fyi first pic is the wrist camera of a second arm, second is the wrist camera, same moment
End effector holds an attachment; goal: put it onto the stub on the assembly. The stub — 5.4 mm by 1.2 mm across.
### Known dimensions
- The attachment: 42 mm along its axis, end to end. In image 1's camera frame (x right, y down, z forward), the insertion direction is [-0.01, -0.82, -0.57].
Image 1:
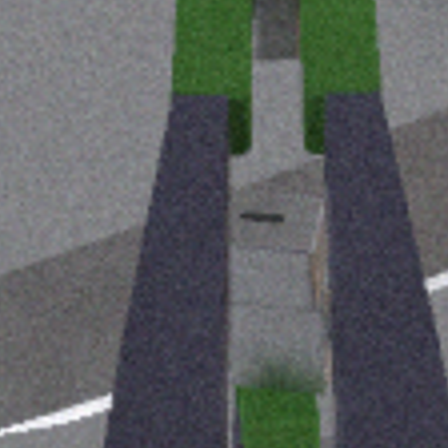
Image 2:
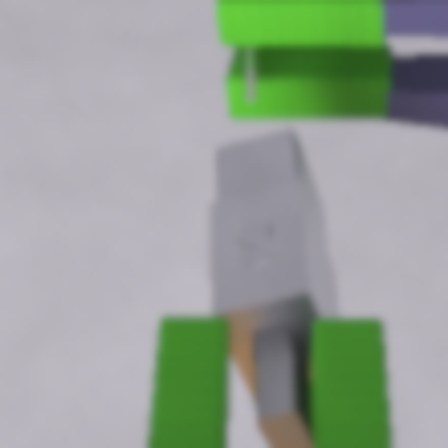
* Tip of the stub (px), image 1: (277, 58)
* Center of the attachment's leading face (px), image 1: (262, 217)
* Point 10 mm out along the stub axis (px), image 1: (279, 120)
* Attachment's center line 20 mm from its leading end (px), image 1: (273, 316)
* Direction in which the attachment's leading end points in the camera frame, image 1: [-0.05, -0.84, -0.55]
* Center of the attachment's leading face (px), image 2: (270, 178)
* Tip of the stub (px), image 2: (250, 88)
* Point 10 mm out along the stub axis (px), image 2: (249, 130)
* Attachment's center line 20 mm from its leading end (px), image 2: (277, 290)
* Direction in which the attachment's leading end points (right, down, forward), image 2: [-0.07, -0.70, 0.71]
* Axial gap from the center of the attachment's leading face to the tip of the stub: 24.2 mm
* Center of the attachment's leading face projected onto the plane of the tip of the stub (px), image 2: (270, 72)
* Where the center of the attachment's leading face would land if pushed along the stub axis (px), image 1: (256, 77)
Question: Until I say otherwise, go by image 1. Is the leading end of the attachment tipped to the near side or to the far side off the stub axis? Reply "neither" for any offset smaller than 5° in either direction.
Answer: neither
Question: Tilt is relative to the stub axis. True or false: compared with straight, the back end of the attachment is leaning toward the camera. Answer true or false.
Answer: true
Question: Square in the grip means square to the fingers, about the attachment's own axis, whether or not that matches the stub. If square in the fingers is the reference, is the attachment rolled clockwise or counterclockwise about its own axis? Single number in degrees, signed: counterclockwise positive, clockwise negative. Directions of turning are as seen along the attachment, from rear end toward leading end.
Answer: 17
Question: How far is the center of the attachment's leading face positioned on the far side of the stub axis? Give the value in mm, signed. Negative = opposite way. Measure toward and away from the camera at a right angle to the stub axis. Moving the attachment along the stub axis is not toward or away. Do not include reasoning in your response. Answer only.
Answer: -3.0
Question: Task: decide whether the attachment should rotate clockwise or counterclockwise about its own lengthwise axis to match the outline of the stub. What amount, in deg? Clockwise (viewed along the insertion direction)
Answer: 17° clockwise
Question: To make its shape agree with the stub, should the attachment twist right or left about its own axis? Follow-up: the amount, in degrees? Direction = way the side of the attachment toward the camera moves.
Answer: 17° right
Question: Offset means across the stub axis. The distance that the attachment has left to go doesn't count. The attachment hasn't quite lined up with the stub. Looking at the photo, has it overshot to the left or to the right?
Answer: It has overshot to the left.
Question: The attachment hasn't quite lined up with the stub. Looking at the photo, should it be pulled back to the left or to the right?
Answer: It should be pulled back to the right.
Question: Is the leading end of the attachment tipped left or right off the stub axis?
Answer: Left
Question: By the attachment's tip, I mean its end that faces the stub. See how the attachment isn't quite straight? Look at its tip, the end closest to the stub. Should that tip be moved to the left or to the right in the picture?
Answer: Right
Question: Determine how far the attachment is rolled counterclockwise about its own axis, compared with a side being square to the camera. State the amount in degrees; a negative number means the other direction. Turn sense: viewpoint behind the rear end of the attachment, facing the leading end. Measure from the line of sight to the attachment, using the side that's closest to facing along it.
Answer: 16
